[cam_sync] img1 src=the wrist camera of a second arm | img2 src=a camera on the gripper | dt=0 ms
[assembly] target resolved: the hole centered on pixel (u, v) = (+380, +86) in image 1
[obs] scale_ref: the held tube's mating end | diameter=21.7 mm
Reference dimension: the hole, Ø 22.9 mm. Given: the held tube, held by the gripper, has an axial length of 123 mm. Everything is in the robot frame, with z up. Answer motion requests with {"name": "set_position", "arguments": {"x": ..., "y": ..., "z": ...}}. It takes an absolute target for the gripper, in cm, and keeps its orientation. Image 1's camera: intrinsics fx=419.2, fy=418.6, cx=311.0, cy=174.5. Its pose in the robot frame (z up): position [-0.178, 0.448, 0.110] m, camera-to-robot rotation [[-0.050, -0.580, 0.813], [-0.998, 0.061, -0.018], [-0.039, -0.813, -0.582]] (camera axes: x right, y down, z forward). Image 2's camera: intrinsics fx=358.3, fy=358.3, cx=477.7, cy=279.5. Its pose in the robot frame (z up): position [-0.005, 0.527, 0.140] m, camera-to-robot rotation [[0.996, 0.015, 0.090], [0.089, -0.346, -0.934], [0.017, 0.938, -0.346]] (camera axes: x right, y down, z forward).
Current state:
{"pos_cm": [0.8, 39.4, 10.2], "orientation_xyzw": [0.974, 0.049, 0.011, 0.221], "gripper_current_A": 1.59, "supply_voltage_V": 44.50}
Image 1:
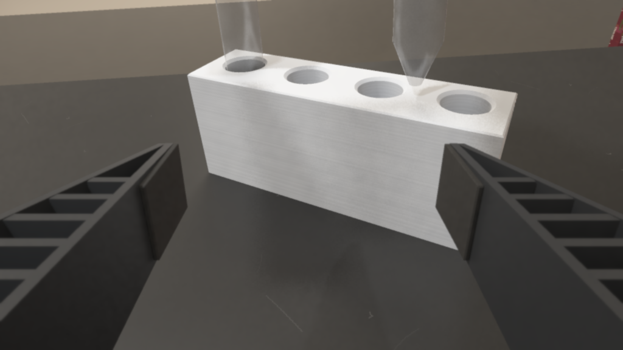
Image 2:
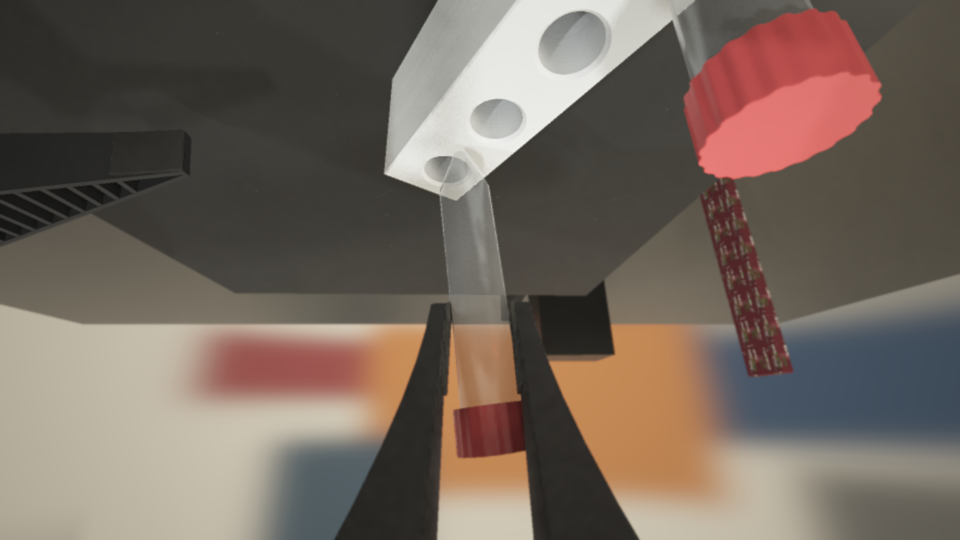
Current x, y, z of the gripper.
[0.8, 39.4, 10.2]
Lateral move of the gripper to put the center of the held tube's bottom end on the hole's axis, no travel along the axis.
{"name": "set_position", "arguments": {"x": 2.3, "y": 40.7, "z": 10.2}}
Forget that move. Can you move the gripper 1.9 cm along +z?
{"name": "set_position", "arguments": {"x": 0.8, "y": 39.4, "z": 12.1}}
